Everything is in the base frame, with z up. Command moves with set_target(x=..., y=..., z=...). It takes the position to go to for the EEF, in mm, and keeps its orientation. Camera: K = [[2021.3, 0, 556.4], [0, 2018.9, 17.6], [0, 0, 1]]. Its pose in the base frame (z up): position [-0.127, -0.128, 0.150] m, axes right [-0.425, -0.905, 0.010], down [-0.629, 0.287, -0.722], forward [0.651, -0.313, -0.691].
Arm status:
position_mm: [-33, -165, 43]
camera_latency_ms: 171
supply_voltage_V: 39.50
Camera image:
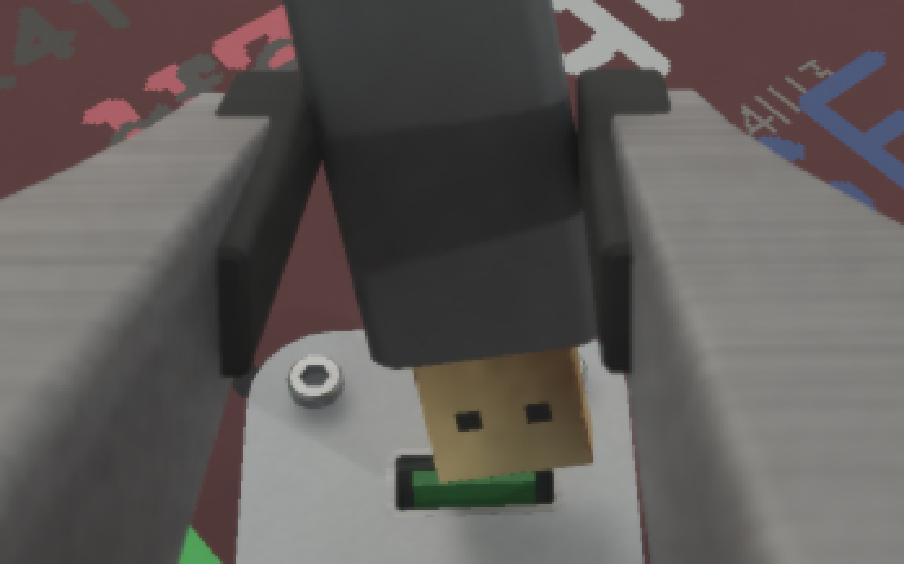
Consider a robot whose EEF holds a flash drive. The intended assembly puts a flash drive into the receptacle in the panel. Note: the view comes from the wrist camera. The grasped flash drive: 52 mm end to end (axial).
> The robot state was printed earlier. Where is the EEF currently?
[-33, -165, 43]
